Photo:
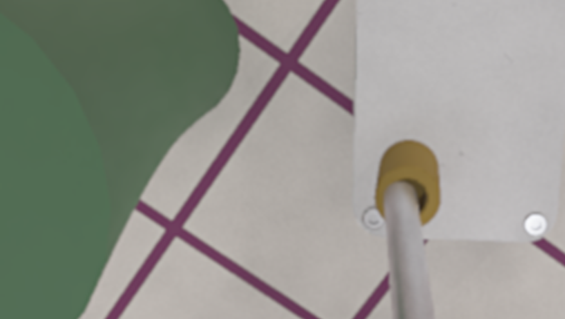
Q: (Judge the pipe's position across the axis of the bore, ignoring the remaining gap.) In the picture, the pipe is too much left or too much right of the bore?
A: Too much left
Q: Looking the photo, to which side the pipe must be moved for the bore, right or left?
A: Right
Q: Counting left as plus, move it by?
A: -2 mm
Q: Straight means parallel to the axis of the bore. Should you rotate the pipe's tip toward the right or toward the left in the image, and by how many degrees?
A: Toward the right, 4°
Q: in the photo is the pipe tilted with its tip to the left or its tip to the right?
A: left
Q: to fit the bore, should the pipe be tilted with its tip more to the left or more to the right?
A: right
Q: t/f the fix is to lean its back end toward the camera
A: true
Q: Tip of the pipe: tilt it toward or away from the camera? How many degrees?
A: Away, 5°
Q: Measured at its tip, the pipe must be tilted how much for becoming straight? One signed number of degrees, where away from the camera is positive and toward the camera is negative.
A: +5°
